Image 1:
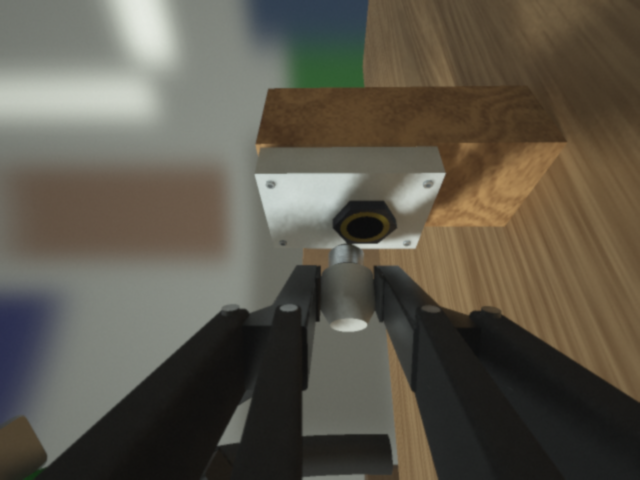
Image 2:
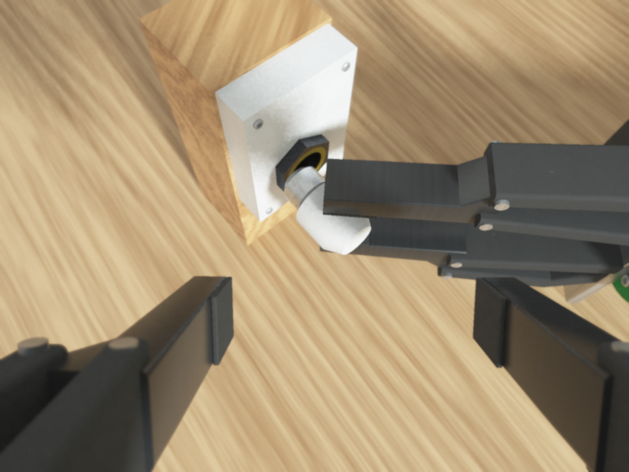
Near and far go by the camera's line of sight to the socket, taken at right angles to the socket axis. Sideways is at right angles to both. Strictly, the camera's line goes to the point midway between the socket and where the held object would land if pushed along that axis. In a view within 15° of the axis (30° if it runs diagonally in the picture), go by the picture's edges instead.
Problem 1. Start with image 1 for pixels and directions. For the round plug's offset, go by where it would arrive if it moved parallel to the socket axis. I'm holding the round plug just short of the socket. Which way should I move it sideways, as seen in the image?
Right.
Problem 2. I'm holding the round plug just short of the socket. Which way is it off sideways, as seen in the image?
Left.
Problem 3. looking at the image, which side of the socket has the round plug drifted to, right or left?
left
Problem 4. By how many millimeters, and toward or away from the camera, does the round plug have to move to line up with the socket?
10 mm toward the camera.
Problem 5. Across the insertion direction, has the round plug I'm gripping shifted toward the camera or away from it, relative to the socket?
It has shifted away from the camera.
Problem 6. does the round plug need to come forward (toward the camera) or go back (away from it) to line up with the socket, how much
forward, 10 mm
